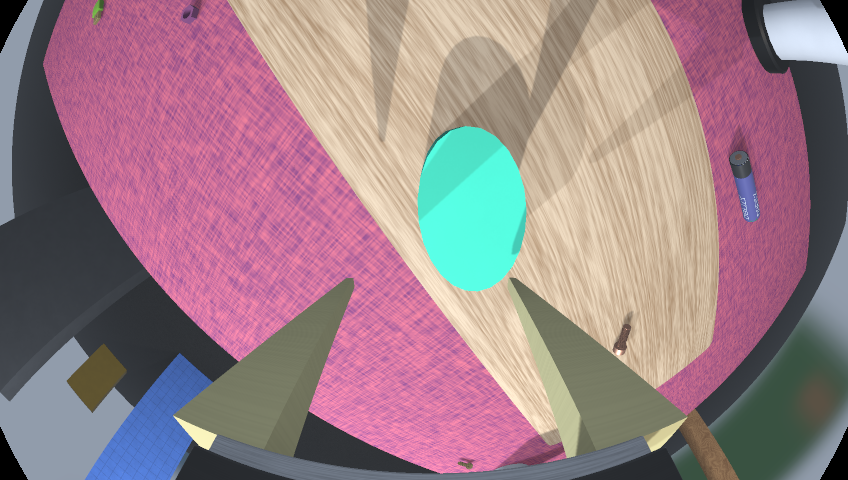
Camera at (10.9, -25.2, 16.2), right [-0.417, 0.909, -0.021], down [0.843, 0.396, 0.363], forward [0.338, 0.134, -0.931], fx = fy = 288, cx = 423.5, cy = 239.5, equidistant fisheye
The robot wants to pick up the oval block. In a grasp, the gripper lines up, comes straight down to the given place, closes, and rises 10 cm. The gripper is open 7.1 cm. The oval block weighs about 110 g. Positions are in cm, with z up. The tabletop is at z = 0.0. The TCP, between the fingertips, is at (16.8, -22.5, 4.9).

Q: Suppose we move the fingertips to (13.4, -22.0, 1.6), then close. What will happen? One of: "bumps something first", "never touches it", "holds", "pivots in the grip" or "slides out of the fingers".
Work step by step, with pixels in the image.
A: Open fingertips: (398, 203) and (531, 204)
Their height above the table: 1.6 cm
Way in: clear.
The fingers overlap it by 2.3 cm from their tips.
Width at the pads: 4.9 cm
Once gripped, the pads press on it head-on.
Weight: about 110 g
Center of mass: (468, 204), 0.2 cm horizontally from the middle of where it's gripped
The pads can hold that.
Answer: holds
